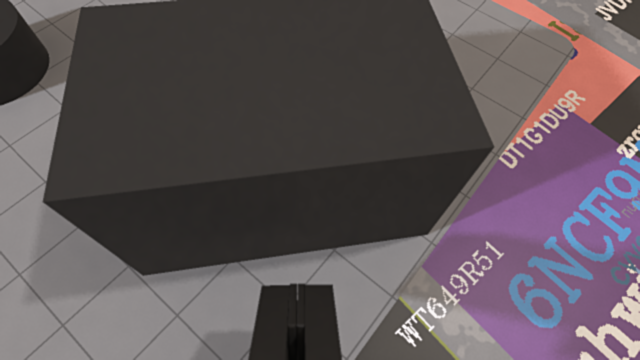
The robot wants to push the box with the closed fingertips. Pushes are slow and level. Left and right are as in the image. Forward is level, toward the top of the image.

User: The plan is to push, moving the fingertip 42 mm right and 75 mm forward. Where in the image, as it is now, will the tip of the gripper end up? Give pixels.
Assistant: (402, 127)

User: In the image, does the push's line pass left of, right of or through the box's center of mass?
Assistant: Right of it

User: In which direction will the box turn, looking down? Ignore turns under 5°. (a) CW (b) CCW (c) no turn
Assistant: b

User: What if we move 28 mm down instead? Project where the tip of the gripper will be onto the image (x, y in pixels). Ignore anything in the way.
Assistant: (298, 324)

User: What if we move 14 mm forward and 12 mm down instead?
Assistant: (299, 277)

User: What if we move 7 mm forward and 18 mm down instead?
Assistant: (299, 299)

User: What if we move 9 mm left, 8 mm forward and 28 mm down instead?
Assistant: (277, 304)
